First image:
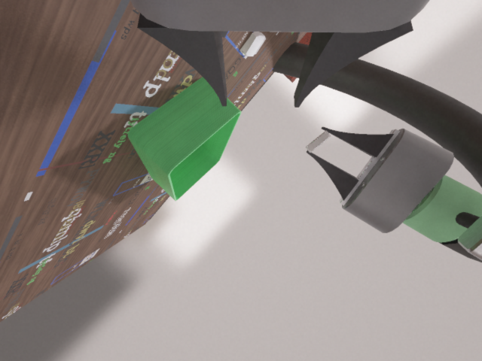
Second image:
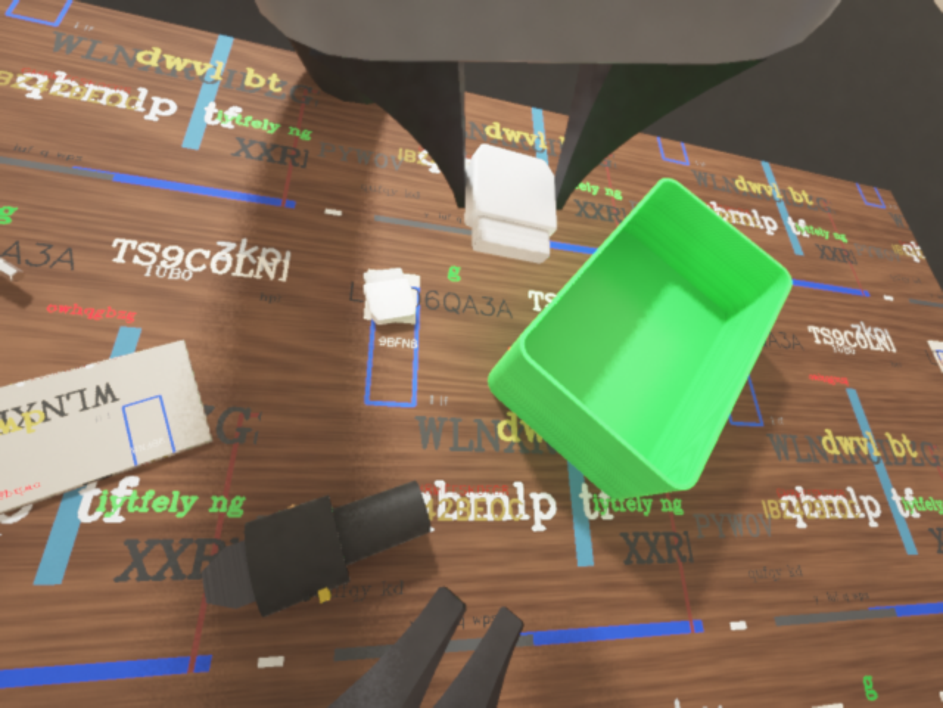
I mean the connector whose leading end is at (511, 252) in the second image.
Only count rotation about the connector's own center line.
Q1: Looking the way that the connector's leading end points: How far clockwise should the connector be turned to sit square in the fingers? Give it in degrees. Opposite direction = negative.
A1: 19
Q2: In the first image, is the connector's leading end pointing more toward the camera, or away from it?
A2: toward
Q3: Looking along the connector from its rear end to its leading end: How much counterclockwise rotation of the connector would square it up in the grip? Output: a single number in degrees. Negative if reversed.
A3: -19
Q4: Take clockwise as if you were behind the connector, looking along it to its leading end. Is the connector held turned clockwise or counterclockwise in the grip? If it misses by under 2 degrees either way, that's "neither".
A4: counterclockwise
